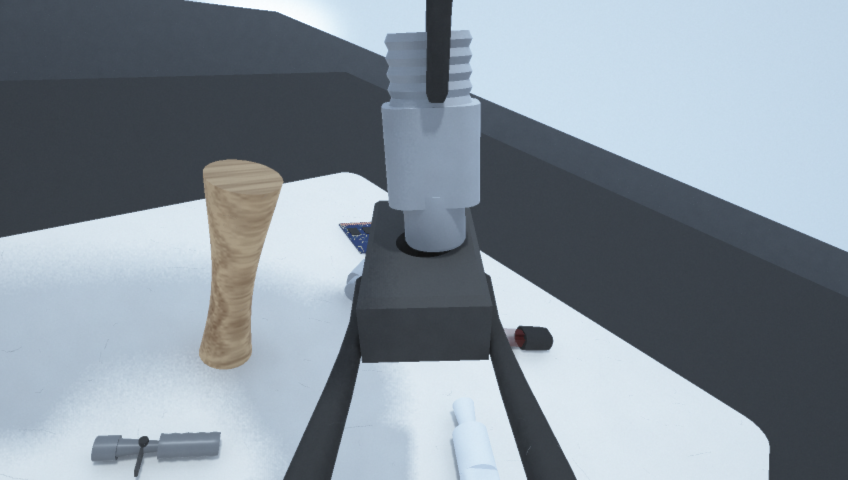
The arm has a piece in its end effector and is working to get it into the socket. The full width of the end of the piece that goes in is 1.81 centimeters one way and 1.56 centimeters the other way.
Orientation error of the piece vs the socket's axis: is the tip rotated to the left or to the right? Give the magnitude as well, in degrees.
right, 1 degree
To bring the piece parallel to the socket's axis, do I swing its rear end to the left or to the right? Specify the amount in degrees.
right, 1 degree
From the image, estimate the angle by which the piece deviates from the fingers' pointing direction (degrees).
7 degrees
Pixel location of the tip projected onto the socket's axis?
(425, 237)
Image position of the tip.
(435, 239)
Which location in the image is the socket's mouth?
(425, 241)
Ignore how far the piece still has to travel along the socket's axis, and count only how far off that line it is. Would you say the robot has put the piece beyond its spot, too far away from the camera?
No
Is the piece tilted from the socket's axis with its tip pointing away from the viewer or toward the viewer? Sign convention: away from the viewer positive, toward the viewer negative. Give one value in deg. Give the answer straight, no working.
-6
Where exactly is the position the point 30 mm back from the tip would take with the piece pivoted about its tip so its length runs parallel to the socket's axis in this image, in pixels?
(434, 125)
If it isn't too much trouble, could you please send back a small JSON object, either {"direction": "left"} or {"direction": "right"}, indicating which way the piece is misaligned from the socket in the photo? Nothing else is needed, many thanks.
{"direction": "right"}
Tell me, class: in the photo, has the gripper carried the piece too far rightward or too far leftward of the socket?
It has carried it too far rightward.
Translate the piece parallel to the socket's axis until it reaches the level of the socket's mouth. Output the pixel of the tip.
(435, 243)
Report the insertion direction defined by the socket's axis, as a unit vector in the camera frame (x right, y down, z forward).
[0.02, 0.87, 0.50]
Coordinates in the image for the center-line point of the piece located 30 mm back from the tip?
(431, 122)
